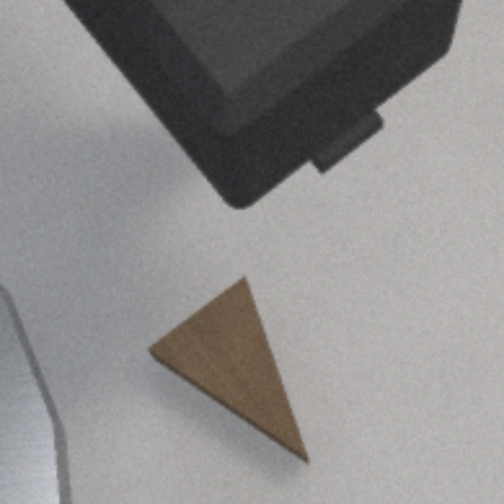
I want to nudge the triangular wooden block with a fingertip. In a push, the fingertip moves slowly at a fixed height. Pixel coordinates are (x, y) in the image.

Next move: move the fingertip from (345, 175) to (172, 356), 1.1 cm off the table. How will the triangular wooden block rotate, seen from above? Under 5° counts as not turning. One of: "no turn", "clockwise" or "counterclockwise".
counterclockwise
